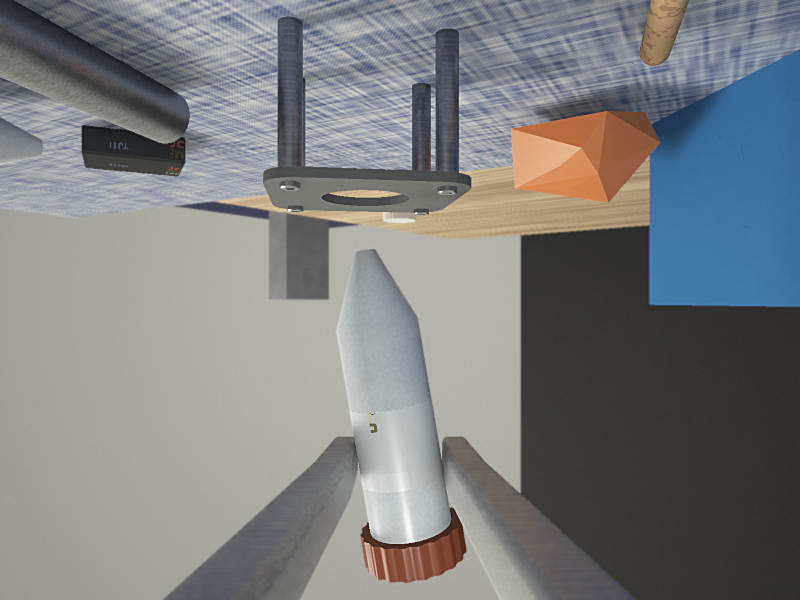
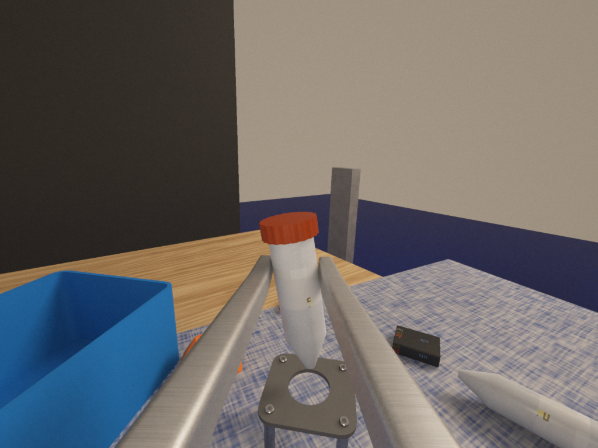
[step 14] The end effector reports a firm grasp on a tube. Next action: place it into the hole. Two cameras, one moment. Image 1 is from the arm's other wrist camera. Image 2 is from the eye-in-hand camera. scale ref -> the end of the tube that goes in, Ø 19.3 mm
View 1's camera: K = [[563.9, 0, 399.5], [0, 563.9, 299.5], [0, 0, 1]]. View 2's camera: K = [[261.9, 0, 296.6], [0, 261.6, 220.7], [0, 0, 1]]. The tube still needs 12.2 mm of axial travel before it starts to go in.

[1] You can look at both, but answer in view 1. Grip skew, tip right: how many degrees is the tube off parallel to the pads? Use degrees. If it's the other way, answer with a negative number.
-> -9

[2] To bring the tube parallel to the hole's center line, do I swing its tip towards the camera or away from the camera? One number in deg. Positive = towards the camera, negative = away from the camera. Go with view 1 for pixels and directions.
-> -1

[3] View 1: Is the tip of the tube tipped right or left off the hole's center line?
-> left

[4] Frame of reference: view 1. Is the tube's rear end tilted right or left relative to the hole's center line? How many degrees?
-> right, 10 degrees

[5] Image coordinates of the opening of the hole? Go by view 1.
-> (365, 198)

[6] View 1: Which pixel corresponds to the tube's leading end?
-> (364, 250)

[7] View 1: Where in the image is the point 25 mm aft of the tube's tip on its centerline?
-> (382, 356)

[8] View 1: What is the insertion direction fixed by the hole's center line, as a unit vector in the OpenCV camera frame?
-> [0.00, -1.00, 0.00]

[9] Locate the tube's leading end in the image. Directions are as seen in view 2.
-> (310, 365)

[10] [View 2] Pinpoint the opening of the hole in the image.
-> (309, 385)

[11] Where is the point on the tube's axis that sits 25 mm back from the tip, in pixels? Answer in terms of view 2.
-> (303, 319)

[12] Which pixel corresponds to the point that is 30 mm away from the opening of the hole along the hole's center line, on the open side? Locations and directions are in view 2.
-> (311, 332)

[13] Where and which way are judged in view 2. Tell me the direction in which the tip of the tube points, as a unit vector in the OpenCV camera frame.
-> [0.14, 0.96, 0.22]

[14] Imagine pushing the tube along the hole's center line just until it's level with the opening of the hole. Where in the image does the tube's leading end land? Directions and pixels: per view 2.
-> (309, 385)

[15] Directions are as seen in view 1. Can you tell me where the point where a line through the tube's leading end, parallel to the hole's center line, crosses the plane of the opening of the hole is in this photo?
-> (364, 198)

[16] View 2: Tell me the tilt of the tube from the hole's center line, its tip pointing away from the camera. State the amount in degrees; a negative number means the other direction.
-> 0

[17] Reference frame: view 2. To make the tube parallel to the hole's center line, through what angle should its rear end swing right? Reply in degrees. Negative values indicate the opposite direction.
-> 10
